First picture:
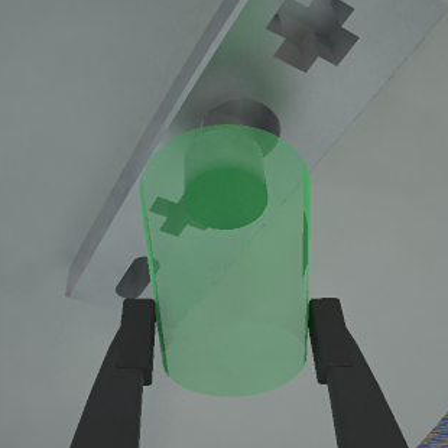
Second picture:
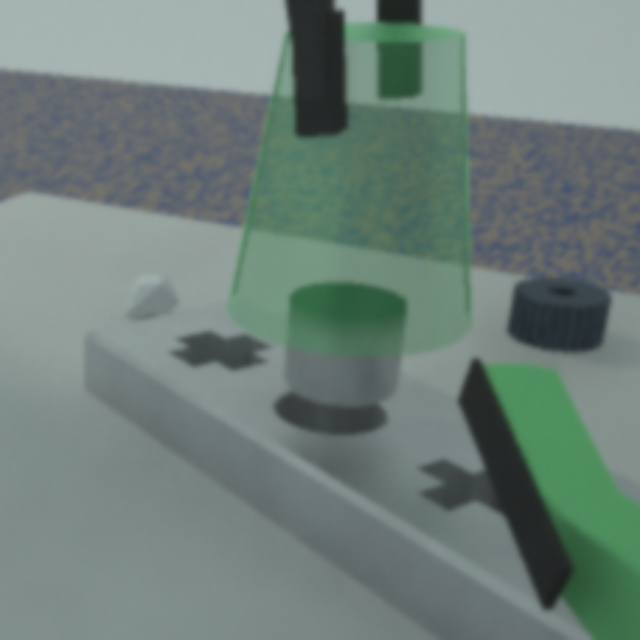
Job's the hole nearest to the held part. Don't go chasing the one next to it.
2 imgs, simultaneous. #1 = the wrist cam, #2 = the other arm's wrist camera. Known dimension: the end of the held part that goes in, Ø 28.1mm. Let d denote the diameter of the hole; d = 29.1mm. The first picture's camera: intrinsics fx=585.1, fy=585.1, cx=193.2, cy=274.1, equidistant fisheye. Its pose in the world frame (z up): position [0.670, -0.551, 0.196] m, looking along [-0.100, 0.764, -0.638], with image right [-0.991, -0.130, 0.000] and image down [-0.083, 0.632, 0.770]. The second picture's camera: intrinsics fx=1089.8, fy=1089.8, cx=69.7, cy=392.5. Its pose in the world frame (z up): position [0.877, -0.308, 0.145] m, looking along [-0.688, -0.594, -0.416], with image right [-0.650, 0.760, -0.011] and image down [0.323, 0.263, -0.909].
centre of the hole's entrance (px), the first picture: x=240, y=132
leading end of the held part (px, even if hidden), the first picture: x=223, y=158
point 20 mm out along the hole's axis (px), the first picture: x=243, y=167
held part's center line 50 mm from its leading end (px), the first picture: x=229, y=263
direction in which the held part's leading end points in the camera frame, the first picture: [0.00, -0.77, 0.64]
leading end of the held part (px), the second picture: x=339, y=384
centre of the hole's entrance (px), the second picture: x=330, y=409
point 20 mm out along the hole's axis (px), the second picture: x=337, y=338
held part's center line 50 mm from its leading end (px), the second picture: x=358, y=188
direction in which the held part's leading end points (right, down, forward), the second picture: [0.01, 0.91, 0.41]
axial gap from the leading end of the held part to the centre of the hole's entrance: 11 mm
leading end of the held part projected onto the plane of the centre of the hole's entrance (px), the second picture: x=336, y=422
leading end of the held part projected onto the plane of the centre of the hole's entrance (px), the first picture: x=222, y=140

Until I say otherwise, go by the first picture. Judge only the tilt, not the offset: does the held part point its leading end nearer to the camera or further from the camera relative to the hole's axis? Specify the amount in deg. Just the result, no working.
0°

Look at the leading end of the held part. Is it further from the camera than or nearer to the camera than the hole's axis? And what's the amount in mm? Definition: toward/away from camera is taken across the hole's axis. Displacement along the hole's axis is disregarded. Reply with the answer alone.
further, 3 mm
